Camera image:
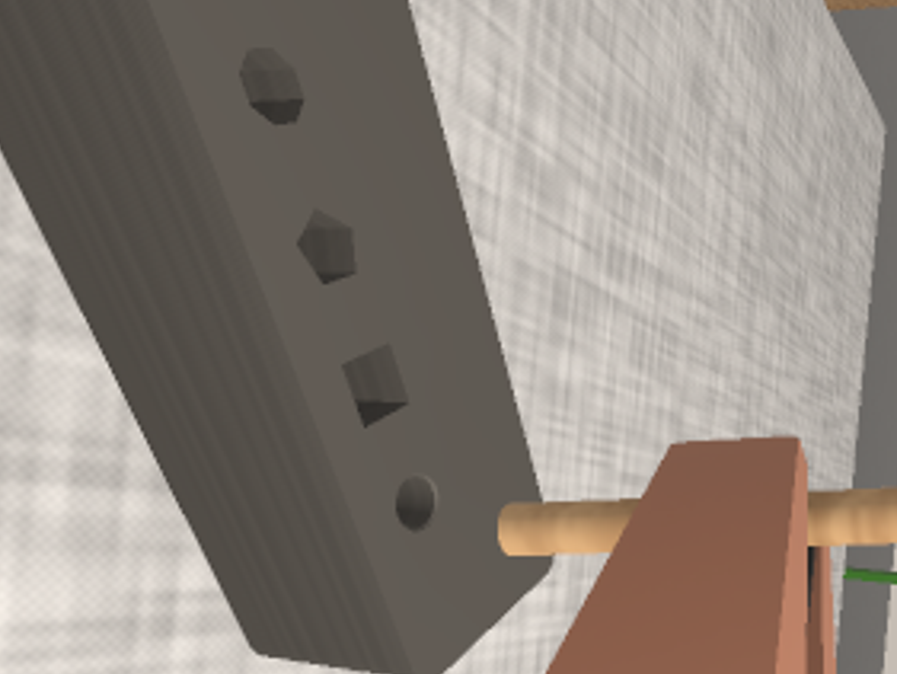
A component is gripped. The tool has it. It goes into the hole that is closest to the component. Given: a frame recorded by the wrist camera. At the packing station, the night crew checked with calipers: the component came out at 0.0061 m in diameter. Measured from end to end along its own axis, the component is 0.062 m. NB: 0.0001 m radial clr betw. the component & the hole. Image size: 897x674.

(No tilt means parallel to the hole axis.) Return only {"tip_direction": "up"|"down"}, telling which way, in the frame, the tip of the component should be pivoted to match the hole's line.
{"tip_direction": "up"}
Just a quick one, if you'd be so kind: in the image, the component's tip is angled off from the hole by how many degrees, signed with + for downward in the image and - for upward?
+7°
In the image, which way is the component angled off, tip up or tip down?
Tip down
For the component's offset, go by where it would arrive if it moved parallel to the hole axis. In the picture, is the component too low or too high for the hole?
It's too low in the picture.
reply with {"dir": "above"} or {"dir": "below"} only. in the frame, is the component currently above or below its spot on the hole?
{"dir": "below"}
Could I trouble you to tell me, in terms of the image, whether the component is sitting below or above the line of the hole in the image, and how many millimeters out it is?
Below, 2.1 mm
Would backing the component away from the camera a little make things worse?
No
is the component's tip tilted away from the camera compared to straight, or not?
no
